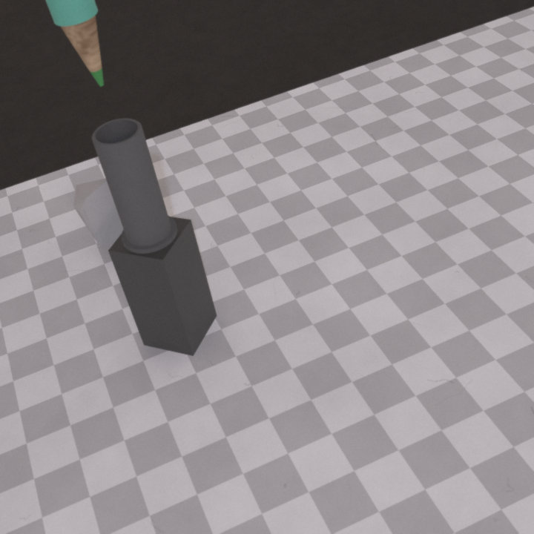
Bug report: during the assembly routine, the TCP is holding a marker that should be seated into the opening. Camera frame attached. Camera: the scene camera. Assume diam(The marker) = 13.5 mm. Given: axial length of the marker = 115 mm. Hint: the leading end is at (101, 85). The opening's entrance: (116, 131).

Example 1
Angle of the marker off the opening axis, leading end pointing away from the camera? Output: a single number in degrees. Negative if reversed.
-1
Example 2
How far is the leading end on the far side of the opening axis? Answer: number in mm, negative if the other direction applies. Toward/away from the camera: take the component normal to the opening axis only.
-1.4
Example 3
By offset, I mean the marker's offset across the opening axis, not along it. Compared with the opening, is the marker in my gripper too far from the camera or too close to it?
It's too close to the camera.
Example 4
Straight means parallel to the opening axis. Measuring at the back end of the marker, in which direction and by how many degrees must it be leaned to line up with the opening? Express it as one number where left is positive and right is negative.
-2°
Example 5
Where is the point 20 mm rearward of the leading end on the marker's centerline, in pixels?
(79, 26)
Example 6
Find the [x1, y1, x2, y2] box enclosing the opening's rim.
[95, 119, 137, 143]
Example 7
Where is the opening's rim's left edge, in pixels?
(95, 137)
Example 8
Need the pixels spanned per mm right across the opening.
3.0
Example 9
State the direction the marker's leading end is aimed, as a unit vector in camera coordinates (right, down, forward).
[0.18, 0.73, 0.65]
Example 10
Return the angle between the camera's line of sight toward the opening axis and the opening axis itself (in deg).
61 degrees
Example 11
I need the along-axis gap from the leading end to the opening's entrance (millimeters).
18.2 mm
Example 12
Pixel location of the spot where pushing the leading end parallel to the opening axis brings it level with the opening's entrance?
(117, 133)
